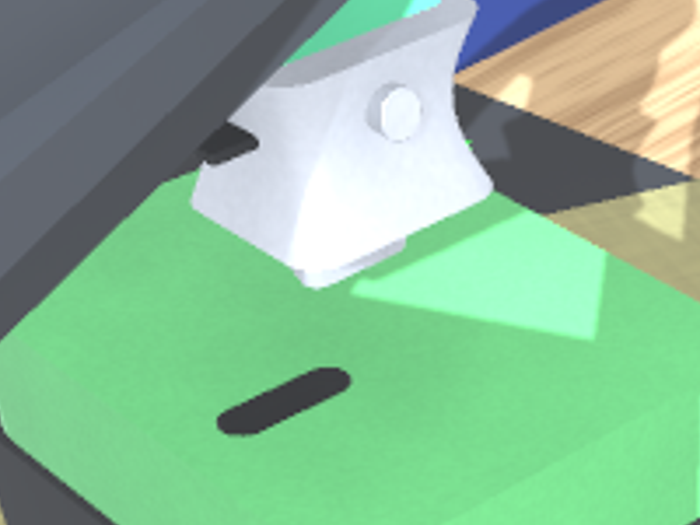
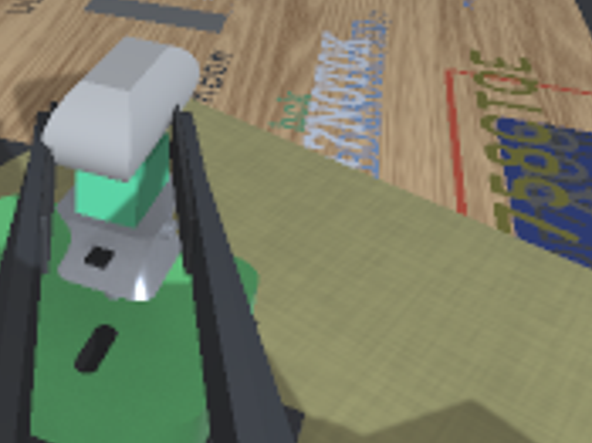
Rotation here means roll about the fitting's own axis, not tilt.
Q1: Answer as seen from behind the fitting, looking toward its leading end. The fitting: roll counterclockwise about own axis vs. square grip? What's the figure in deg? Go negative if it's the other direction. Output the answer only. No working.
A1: -24
